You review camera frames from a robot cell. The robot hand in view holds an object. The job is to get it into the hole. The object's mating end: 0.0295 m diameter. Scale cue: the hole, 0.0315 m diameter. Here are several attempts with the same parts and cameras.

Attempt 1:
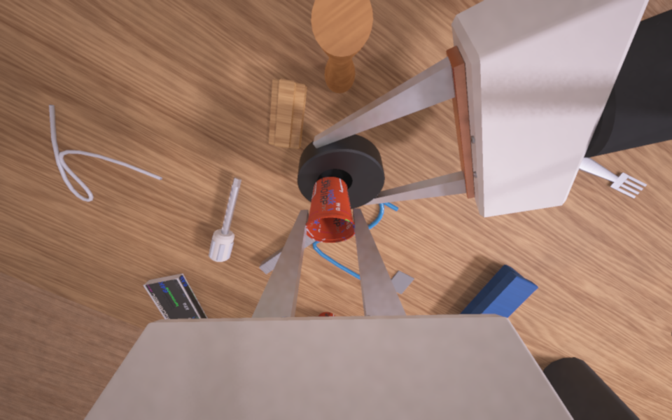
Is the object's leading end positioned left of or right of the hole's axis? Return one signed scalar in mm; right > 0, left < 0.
-4.0
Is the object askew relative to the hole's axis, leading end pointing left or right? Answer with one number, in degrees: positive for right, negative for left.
0
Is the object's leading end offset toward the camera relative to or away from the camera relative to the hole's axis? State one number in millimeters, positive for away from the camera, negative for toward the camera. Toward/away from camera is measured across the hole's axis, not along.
+3.8
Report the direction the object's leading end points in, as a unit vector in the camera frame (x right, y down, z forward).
[-0.01, -0.82, 0.57]

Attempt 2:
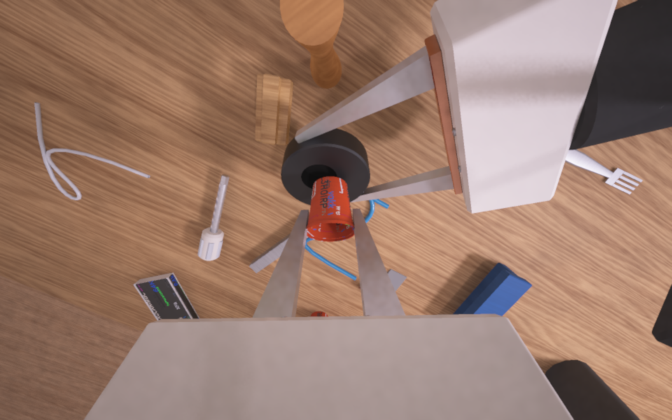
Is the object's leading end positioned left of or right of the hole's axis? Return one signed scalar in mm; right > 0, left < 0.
+9.7
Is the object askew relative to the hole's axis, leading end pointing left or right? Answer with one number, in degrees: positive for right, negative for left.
-1
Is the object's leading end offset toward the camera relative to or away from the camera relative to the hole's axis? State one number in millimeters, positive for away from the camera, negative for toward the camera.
+5.2
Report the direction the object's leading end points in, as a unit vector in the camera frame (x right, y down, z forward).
[-0.01, -0.89, 0.46]

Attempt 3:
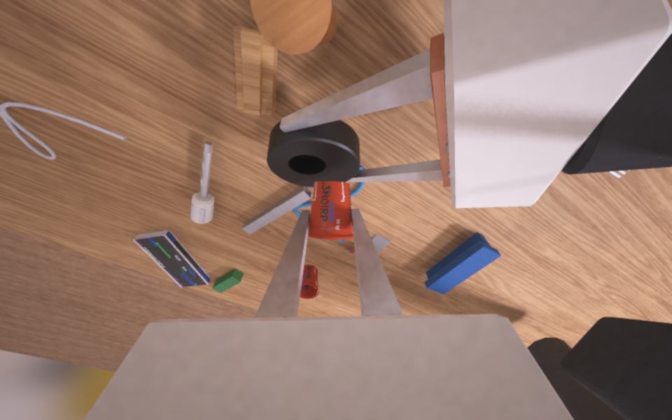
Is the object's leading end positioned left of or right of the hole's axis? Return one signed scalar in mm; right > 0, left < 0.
+21.2
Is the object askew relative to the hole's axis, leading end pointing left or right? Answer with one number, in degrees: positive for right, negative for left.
0
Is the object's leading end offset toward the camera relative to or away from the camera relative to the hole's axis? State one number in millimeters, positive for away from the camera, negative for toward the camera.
+0.9
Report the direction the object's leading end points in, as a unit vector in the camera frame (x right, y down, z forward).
[0.04, -1.00, -0.02]

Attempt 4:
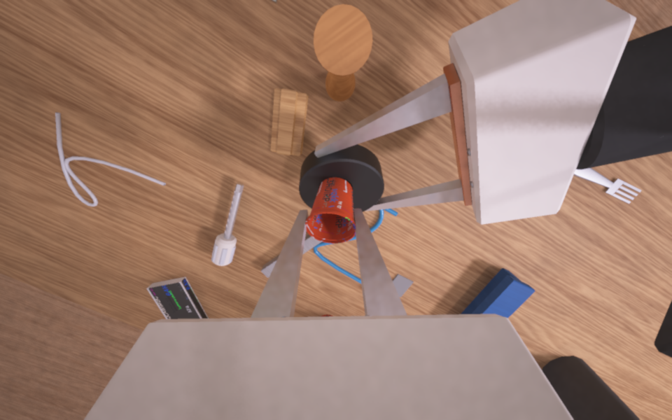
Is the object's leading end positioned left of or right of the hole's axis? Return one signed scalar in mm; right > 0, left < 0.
+0.2
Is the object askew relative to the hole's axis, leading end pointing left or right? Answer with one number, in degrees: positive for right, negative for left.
+6
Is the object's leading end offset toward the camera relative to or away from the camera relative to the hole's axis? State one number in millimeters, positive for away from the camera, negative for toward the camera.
-2.0
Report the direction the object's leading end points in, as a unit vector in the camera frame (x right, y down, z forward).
[0.10, -0.76, 0.64]

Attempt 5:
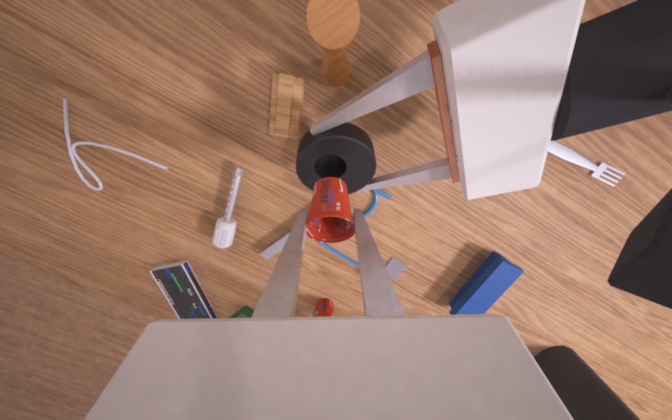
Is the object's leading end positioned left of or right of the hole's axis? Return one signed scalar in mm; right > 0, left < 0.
0.0
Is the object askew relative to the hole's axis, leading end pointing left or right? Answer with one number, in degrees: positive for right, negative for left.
0
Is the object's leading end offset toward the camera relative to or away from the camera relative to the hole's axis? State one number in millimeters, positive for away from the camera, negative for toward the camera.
0.0
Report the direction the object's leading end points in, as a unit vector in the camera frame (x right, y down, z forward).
[-0.01, -0.81, 0.59]
